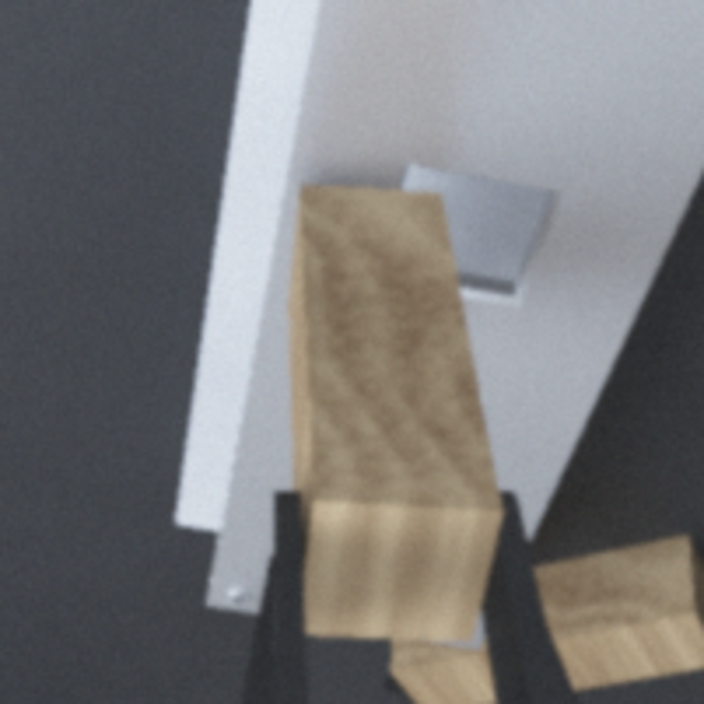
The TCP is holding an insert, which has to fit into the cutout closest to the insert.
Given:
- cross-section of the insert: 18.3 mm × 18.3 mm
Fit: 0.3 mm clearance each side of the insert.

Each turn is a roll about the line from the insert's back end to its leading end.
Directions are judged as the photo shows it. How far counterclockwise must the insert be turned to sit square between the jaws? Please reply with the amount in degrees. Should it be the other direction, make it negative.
3.6

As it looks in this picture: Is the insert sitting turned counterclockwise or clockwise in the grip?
clockwise
